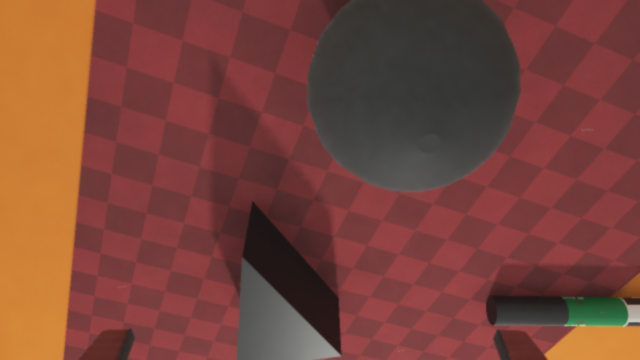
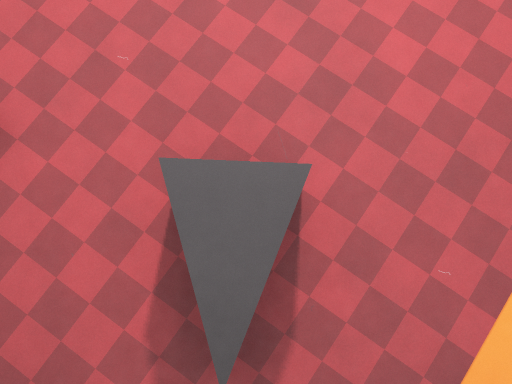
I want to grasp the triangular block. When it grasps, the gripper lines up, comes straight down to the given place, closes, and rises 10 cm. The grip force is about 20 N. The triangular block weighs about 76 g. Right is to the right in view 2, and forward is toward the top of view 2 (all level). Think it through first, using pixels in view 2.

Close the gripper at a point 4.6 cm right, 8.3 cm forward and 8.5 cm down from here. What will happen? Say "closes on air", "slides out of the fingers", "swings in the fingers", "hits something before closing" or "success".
Open fingertips: (135, 202) and (363, 261)
Their height above the table: 1.3 cm
Way in: clear.
The fingers overlap it by 2.4 cm from their tips.
Width at the pads: 4.1 cm
Once gripped, the pads press on it about 20° from head-on.
Weight: about 76 g
Center of mass: (233, 239), 0.6 cm horizontally from the middle of where it's gripped
The pads can hold that.
Answer: success
